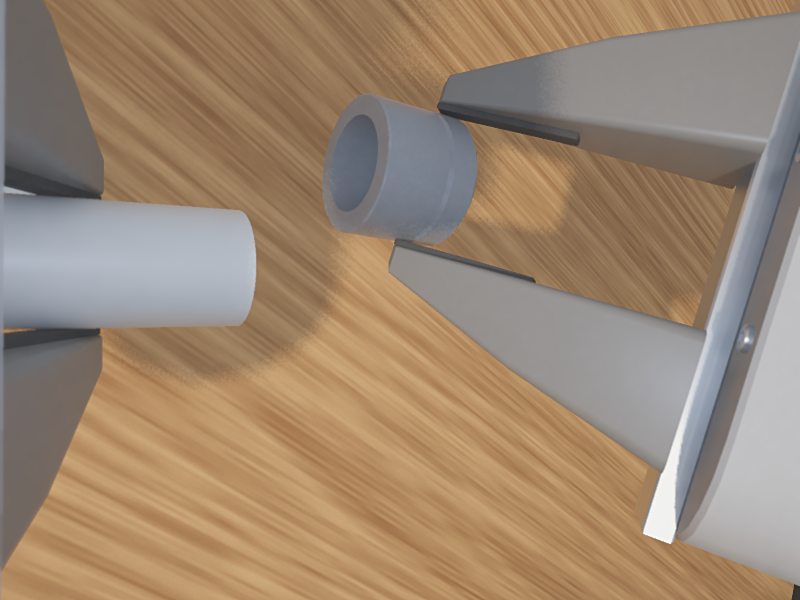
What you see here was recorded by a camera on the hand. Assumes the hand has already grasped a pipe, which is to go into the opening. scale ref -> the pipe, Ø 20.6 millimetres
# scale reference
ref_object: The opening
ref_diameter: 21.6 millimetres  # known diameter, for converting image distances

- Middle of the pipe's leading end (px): (236, 268)
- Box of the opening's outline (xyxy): [330, 114, 378, 211]
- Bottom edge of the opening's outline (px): (344, 211)
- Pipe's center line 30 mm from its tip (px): (46, 262)
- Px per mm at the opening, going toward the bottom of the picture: 4.6
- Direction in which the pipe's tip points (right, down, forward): [0.85, 0.00, 0.52]
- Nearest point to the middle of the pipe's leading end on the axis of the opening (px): (223, 134)
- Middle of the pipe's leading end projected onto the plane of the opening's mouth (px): (377, 285)

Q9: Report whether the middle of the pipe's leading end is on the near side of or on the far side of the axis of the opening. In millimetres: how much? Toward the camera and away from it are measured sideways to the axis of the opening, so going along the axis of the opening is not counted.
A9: Near side, 19 mm

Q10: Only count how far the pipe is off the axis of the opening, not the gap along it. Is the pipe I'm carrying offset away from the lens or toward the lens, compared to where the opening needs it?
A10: It's offset toward the lens.

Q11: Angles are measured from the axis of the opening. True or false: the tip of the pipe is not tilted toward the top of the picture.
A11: False

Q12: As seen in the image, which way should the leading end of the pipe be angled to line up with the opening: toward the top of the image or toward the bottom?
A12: bottom

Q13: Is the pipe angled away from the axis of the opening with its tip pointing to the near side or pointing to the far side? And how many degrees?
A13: 0°
